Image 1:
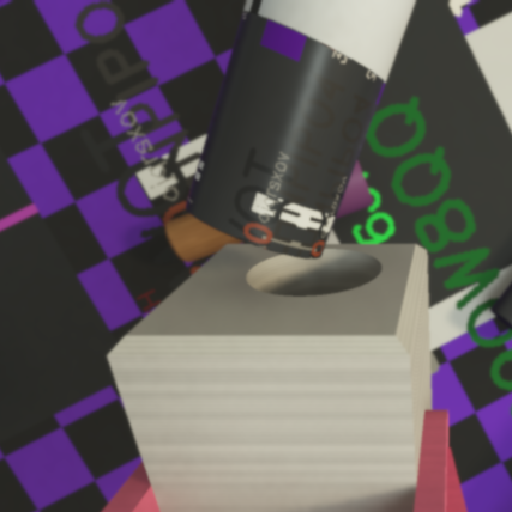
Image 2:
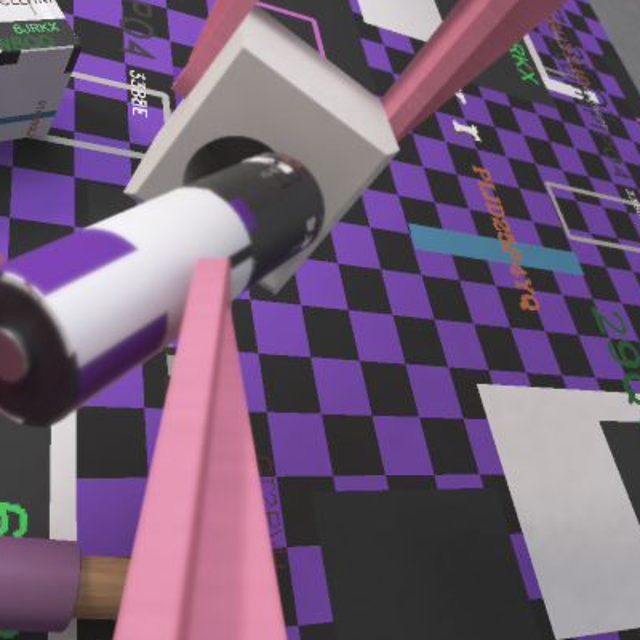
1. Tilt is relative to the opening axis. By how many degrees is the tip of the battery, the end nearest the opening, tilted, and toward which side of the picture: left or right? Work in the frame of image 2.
27° to the right

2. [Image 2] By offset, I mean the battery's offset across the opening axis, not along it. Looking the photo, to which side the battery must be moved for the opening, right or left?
Left

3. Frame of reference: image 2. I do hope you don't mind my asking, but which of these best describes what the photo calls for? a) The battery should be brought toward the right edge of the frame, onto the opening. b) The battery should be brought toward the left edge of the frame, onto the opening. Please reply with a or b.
b

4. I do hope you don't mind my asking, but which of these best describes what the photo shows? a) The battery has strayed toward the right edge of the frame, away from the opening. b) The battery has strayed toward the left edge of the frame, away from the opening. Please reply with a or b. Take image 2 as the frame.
a
